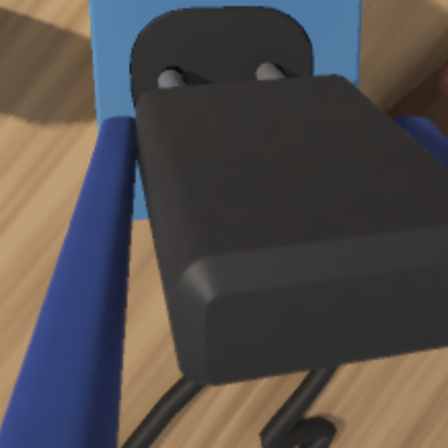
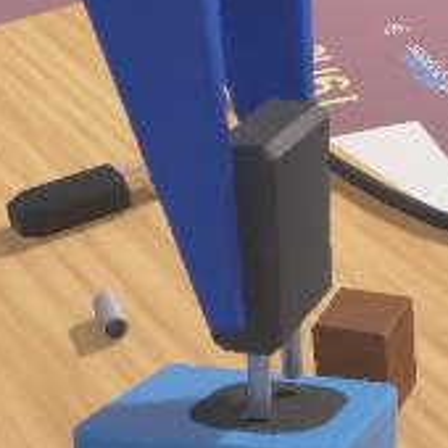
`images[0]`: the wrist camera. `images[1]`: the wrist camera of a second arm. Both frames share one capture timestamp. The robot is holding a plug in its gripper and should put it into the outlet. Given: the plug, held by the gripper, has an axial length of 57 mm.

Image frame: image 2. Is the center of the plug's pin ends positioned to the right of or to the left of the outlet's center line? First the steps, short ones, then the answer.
Leading end at (276, 395), outlet at (269, 405)
Gap along the axis ≈ 2.1 mm
Pushed straight in, it lands at (276, 405)
Its miss has a component of 7.3 px to the right
Scale that way ≈ 4.96 px/mm
Offset = 7.3 / 4.96 = 1.5 mm
Final answer: Right

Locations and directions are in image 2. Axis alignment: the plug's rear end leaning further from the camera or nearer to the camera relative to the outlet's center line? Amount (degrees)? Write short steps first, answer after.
If it were straight, the plug would be seen about 74° from end-on
It's seen about 64° from end-on
Its rear end leans 74 - 64 = 10° nearer to the camera, so its leading end points further from the camera
Final answer: 10° nearer

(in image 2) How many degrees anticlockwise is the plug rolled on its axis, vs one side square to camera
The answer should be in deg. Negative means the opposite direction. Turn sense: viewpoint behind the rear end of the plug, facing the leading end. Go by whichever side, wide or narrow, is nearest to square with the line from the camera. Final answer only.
-21

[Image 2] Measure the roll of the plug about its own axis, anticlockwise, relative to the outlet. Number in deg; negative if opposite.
-2

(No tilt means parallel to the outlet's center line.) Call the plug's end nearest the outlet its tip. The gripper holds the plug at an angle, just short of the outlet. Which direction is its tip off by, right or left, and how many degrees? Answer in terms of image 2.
Right, 2 degrees

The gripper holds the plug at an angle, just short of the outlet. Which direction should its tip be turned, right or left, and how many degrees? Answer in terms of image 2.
Left, 2 degrees

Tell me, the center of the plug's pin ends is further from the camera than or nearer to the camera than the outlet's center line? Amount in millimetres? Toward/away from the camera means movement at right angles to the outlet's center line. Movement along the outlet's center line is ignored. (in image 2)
0.4 mm further
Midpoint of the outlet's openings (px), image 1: (222, 77)
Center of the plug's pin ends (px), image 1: (218, 75)
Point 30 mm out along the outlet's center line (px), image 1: (239, 168)
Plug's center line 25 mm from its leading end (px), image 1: (259, 144)
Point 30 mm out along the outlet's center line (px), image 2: (270, 259)
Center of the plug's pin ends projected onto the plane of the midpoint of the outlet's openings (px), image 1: (217, 71)

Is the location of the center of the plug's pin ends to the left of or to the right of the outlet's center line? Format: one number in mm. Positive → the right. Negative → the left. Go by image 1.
-0.7

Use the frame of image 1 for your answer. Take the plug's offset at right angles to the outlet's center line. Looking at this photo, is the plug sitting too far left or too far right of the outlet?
It's sitting too far left.

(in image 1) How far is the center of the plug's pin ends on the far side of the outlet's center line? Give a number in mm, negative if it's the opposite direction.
-1.4

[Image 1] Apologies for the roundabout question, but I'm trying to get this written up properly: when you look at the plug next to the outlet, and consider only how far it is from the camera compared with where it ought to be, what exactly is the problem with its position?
It's too close to the camera
